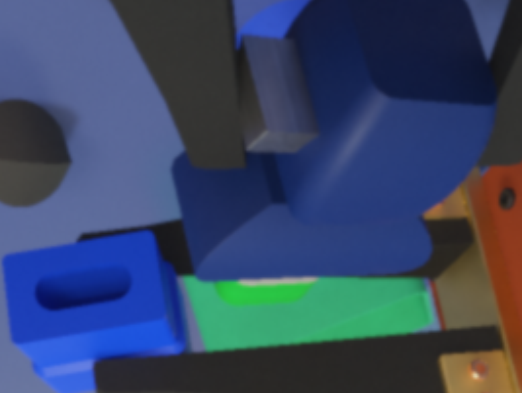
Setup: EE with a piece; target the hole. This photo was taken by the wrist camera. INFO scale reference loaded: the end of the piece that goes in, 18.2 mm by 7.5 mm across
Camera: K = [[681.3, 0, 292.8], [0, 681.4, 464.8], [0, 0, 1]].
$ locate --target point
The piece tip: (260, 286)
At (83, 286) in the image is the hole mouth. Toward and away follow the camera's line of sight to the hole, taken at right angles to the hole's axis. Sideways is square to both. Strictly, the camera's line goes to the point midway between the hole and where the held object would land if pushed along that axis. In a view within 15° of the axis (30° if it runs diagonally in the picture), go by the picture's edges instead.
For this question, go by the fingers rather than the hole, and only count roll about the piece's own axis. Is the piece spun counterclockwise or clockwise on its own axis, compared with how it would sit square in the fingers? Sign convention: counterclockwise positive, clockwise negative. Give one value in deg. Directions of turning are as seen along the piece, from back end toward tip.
14.1

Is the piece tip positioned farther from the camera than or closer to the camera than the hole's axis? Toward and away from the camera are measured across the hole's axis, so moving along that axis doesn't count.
Closer

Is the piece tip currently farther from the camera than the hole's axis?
No

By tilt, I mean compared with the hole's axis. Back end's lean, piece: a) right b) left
a
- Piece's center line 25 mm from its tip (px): (313, 205)
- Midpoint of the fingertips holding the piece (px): (355, 153)
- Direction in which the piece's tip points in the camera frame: [-0.36, 0.25, 0.90]
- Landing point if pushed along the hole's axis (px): (261, 297)
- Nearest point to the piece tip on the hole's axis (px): (75, 274)
